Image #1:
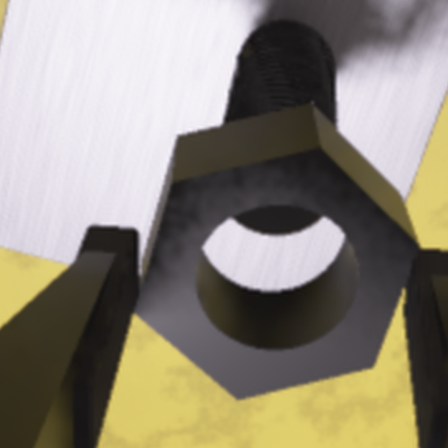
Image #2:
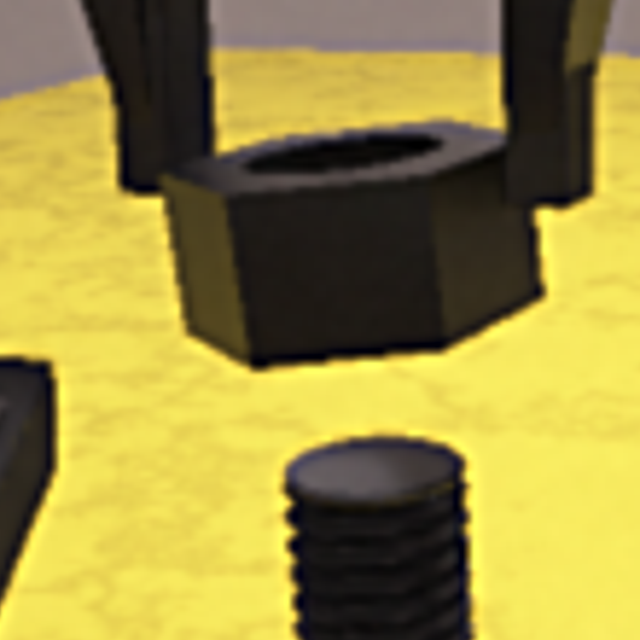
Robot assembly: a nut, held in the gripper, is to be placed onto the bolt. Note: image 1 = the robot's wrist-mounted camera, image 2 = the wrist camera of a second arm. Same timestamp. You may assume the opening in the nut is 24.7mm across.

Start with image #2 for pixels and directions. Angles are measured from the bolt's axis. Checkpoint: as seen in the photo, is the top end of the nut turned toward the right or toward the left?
left
